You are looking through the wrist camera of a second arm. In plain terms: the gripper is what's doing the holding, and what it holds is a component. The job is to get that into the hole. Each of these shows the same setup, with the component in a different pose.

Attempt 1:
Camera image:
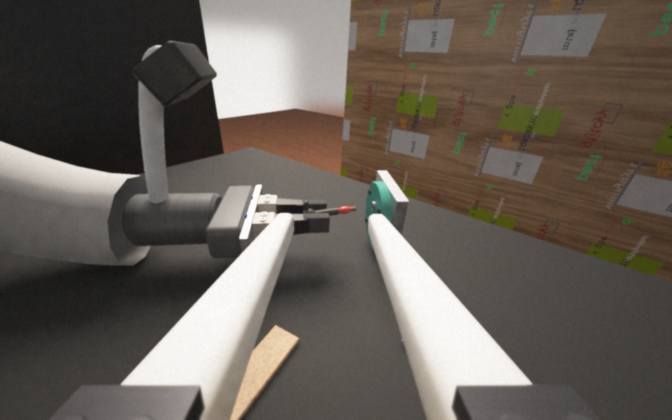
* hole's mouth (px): [372, 206]

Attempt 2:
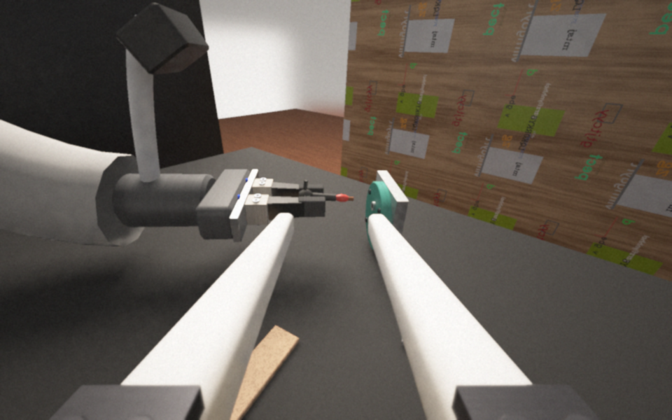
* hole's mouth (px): [372, 206]

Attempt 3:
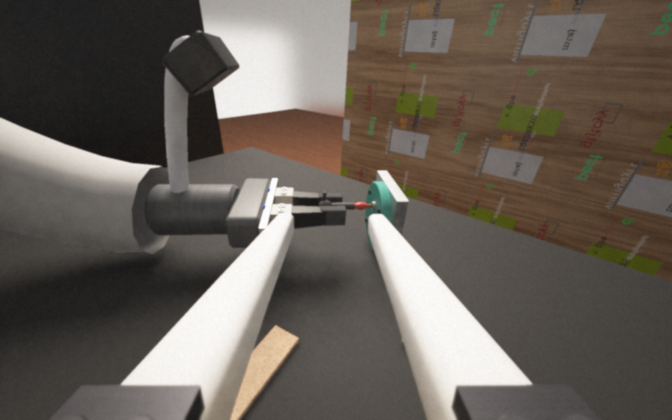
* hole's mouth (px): [372, 206]

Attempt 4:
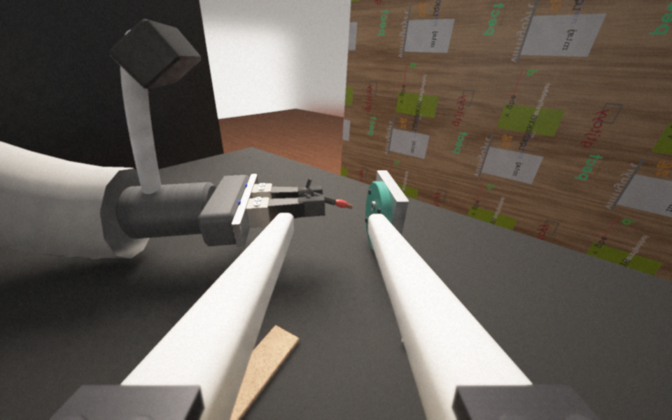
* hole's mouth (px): [372, 206]

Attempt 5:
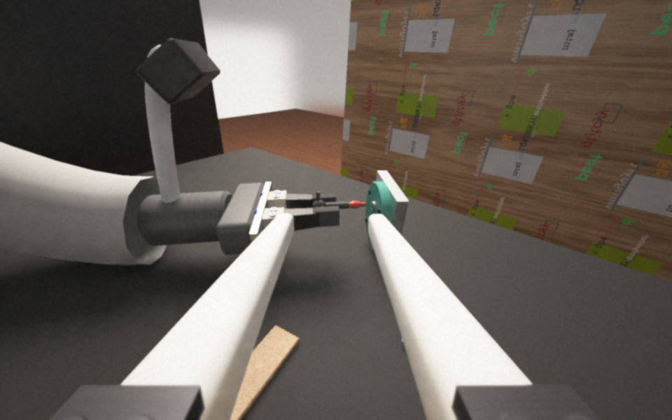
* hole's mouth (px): [372, 206]

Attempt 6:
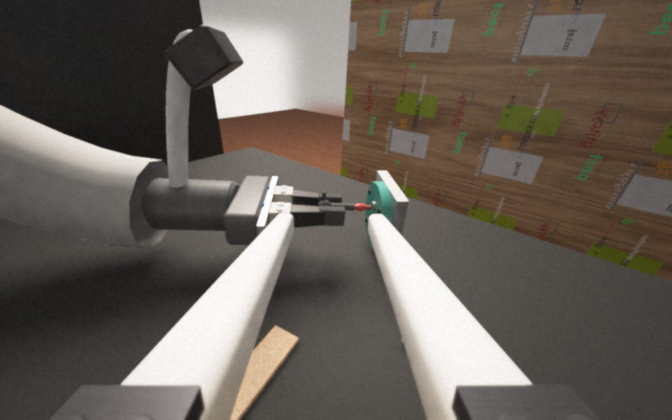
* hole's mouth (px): [372, 206]

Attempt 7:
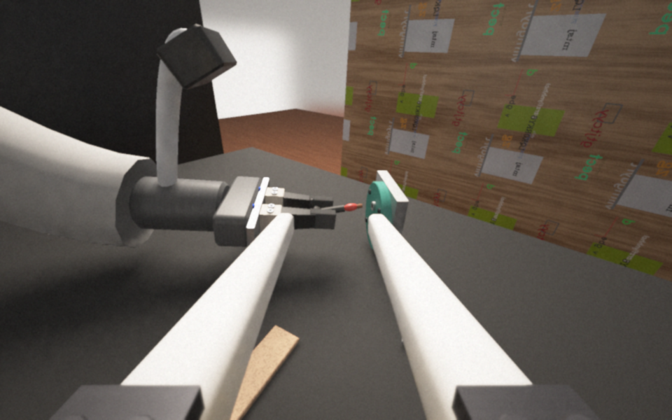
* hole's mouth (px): [372, 206]

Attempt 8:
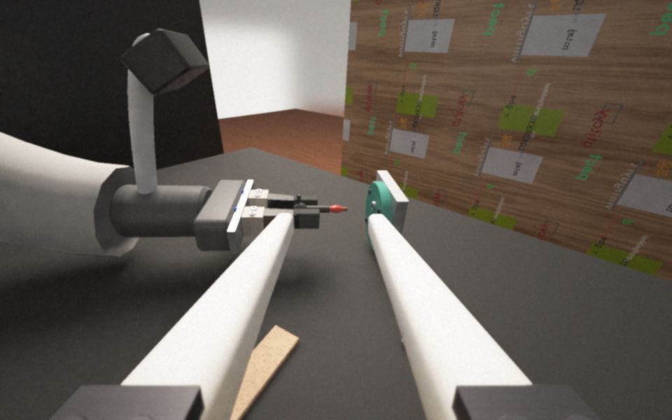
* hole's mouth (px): [372, 206]
